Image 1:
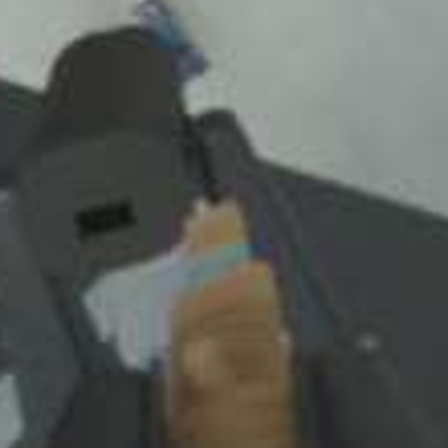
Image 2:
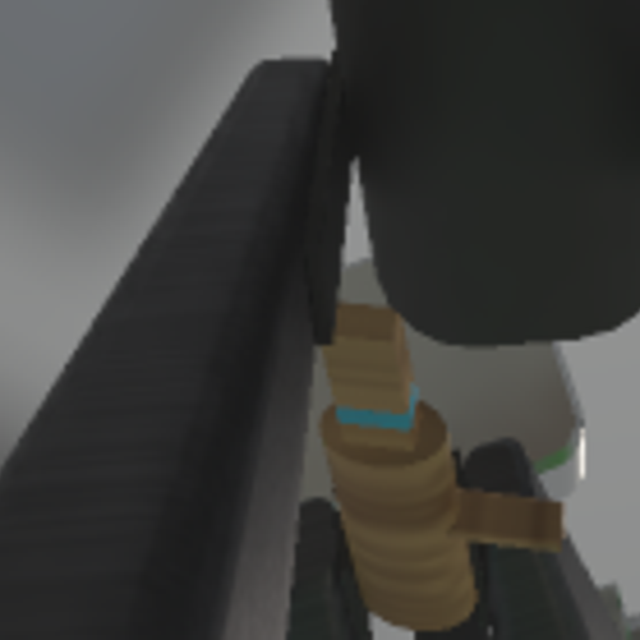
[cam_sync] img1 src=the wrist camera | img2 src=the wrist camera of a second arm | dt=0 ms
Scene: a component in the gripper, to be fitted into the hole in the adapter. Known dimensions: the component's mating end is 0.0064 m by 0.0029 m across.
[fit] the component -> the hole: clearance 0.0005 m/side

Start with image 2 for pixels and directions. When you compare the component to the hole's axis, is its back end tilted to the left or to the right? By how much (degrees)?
Right, 1°

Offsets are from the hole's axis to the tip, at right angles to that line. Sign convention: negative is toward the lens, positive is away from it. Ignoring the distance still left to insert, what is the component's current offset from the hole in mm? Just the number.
3

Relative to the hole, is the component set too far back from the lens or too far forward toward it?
Too far back from the lens, 3 mm.

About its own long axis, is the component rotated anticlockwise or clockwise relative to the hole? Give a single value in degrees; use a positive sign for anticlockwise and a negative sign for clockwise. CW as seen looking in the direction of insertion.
+11

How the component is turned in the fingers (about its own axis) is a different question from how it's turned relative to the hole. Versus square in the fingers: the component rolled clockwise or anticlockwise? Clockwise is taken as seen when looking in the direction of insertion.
Anticlockwise
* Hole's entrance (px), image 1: (105, 220)
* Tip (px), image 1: (213, 219)
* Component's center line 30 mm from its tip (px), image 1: (228, 384)
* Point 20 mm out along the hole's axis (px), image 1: (97, 307)
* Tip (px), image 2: (359, 321)
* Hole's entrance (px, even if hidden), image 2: (526, 244)
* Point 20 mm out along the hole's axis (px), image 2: (538, 392)
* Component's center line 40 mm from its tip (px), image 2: (414, 574)
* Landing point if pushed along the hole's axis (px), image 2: (345, 244)
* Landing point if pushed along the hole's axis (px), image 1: (209, 183)
